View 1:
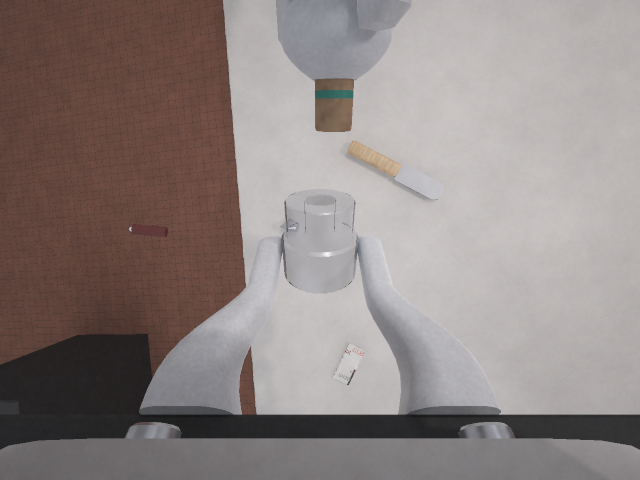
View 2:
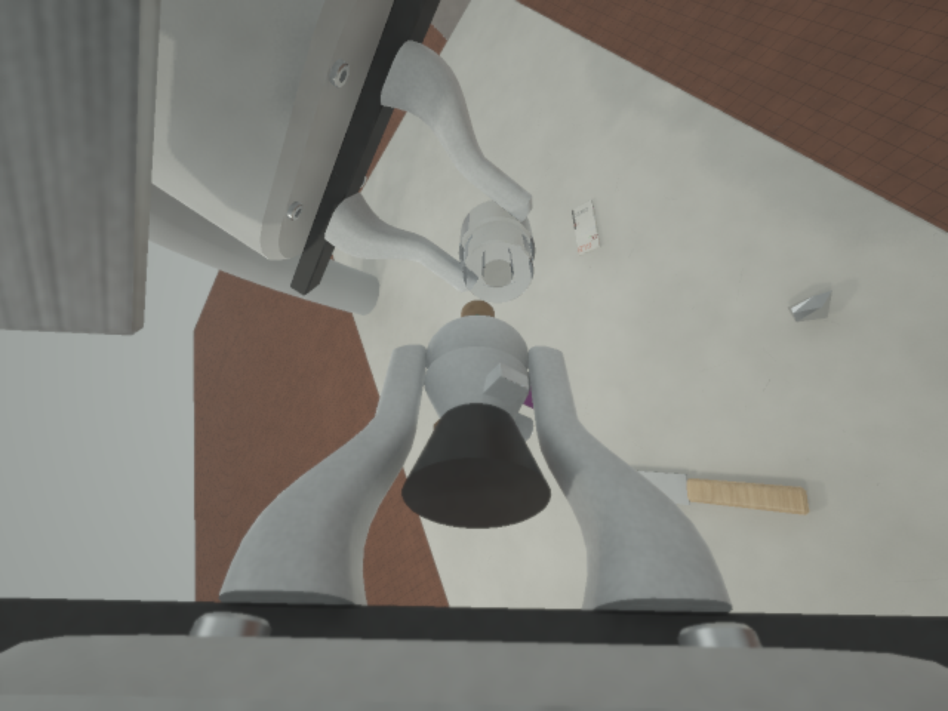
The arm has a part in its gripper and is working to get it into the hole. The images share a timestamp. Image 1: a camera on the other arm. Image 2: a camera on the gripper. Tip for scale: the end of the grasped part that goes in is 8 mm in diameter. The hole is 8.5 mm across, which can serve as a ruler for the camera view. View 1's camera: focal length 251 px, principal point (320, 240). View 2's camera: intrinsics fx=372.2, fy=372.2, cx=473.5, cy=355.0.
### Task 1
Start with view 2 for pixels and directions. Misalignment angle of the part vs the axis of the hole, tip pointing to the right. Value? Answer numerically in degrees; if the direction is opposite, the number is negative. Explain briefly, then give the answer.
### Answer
Tip at (477, 313)
30 mm back along its center line: (476, 414)
If it were straight, that would be at (476, 414)
The difference has a component of 0.5 px to the right
At about 5.66 px/mm, that's 0.5 / 5.66 = 0.1 mm
Its back end leans asin(0.1 / 30) = 0° that way
Answer: 0

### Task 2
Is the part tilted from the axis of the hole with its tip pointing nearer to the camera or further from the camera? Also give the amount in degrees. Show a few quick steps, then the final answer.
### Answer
Tip at (477, 313)
30 mm back along its center line: (476, 414)
If it were straight, that would be at (476, 414)
The difference has a component of 0.0 px nearer to the camera
At about 3.54 px/mm, that's 0.0 / 3.54 = 0.0 mm
Its back end leans asin(0.0 / 30) = 0° that way
Answer: 0°
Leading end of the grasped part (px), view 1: (333, 130)
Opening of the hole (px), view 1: (319, 199)
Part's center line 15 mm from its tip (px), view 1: (335, 45)
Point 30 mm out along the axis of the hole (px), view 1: (319, 65)
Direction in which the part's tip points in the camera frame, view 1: [0.00, 0.87, 0.49]
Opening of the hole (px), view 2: (498, 274)
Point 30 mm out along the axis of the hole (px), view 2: (502, 348)
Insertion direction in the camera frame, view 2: [0.02, -0.68, 0.73]
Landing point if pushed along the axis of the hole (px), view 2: (478, 274)
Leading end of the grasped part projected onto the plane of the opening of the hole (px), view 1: (331, 205)
